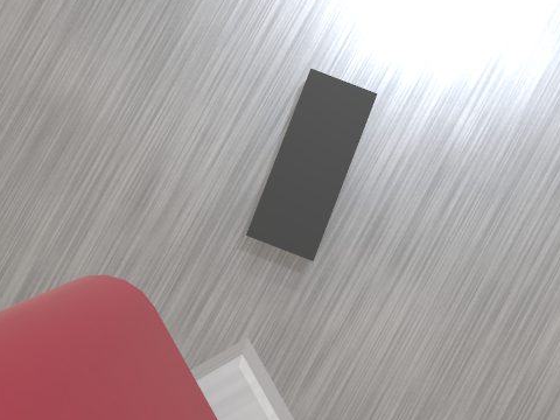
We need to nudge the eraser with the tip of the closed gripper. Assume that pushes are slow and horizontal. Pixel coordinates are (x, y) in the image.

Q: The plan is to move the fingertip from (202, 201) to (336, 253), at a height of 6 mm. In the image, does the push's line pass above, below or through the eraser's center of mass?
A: Below it

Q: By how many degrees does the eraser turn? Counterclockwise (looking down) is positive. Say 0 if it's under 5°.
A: 51
